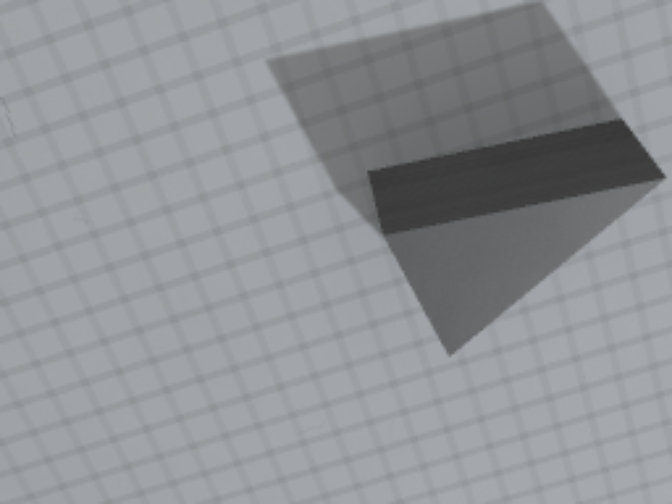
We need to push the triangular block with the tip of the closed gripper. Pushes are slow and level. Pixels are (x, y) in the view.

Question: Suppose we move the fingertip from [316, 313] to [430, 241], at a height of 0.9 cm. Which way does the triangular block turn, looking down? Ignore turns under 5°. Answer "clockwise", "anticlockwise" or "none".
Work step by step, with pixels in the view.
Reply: In the view, it goes mostly right.
The center of mass is at [483, 224]. Projected to the push's height, it's at [477, 208].
The push's line passes through the center of mass.
Pushing right, through the center of mass, slides it with almost no turn.
Answer: none
